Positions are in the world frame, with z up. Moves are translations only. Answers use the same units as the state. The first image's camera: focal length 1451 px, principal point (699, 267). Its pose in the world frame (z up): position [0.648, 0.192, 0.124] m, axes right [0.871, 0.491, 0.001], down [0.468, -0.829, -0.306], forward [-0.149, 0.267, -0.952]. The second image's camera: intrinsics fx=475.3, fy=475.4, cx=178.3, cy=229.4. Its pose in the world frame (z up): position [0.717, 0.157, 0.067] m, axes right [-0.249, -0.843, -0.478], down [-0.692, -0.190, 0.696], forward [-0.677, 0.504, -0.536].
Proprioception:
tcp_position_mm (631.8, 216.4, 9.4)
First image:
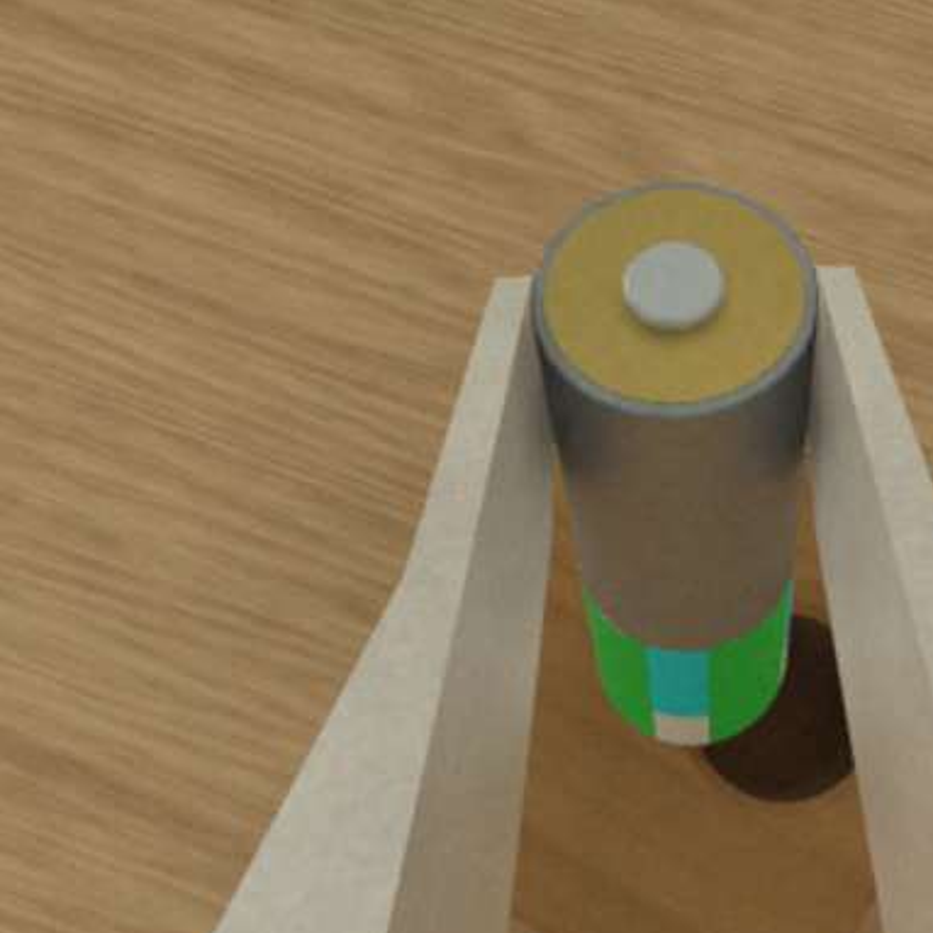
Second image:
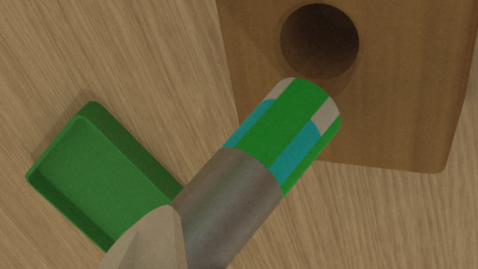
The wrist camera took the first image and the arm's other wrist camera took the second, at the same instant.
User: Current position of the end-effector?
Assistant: (631.8, 216.4, 9.4)
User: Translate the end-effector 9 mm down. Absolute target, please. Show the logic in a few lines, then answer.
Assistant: Now at (631.8, 216.4, 9.4)
Move by (0.0, 0.0, -9.0)
x: 631.8 + 0.0 = 631.8
y: 216.4 + 0.0 = 216.4
z: 9.4 - 9.0 = 0.4
Answer: (631.8, 216.4, 0.4)
